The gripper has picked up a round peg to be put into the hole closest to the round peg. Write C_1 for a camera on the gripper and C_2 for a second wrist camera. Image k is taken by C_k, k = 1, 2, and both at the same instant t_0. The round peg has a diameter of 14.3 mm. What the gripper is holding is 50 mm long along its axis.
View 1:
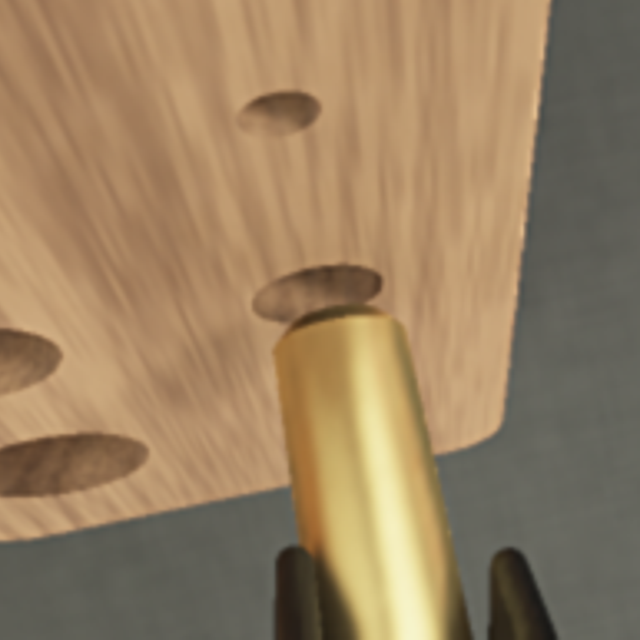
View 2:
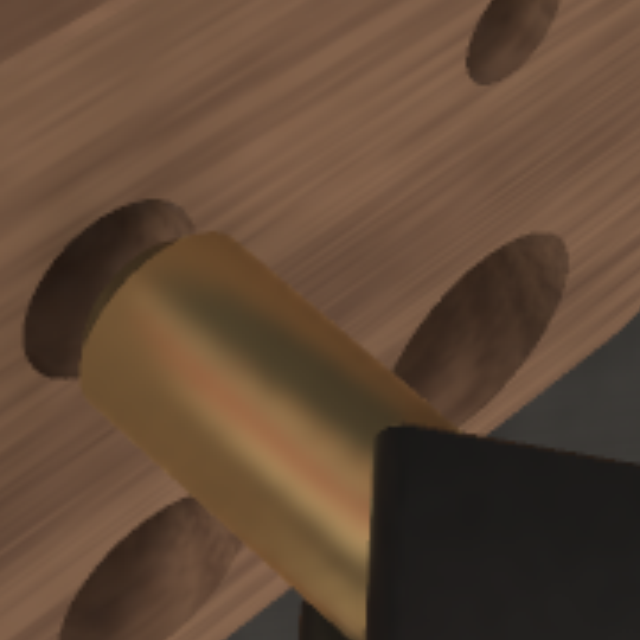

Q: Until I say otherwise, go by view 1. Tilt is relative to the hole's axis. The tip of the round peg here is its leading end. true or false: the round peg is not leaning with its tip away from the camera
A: true
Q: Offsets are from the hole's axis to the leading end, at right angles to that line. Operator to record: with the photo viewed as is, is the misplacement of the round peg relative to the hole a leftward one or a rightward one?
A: Rightward
